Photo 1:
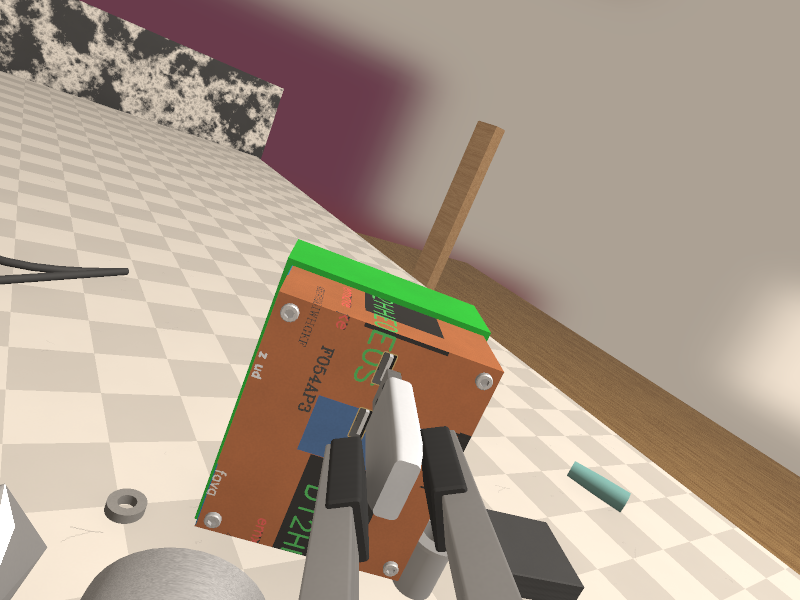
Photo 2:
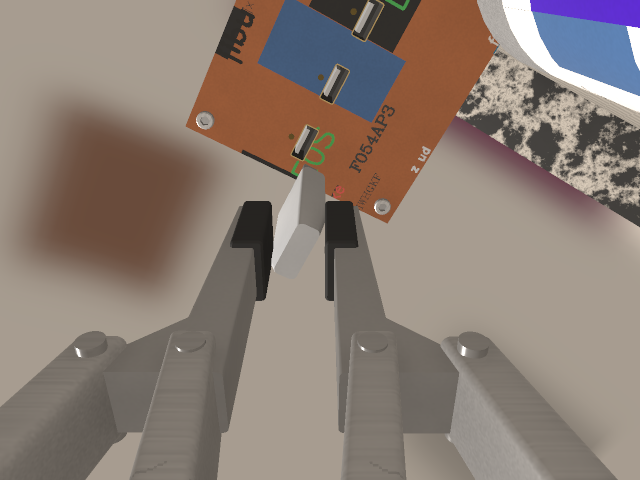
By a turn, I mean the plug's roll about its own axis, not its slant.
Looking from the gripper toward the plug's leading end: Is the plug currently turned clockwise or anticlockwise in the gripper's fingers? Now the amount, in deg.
Clockwise, 27°
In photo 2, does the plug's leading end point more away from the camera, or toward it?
Away
